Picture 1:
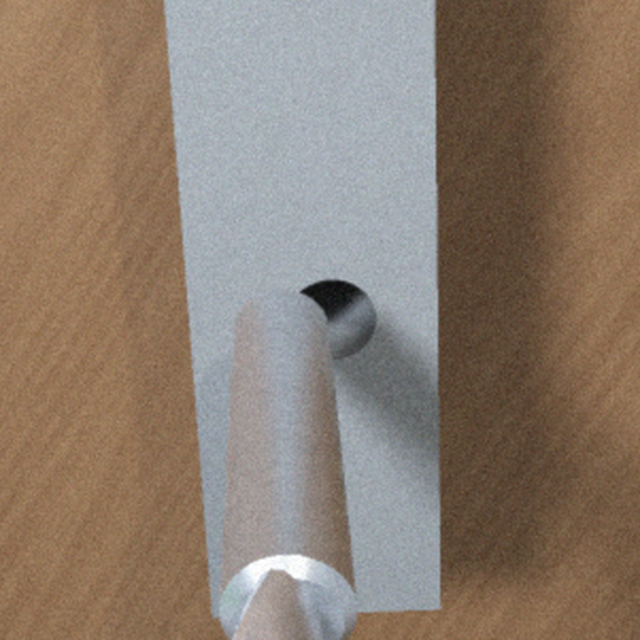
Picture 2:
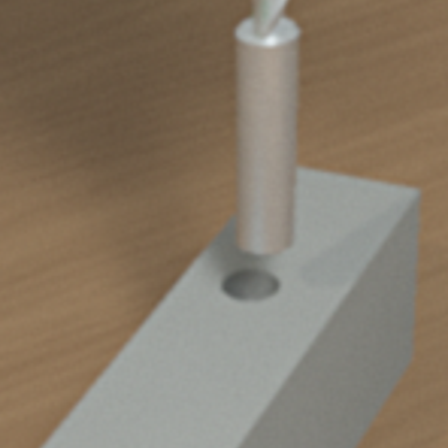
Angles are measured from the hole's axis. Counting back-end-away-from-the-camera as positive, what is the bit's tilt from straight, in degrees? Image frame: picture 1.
2 degrees

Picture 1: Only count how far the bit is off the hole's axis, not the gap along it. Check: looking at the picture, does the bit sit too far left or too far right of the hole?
Too far left

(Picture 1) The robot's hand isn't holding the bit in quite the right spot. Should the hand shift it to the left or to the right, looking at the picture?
It should shift it to the right.

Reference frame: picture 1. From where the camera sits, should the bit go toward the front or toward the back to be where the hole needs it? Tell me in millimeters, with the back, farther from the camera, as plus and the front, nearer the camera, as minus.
+5.3 mm

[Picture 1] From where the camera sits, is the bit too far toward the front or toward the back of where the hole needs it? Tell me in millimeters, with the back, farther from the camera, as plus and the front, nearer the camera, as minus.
-5.3 mm
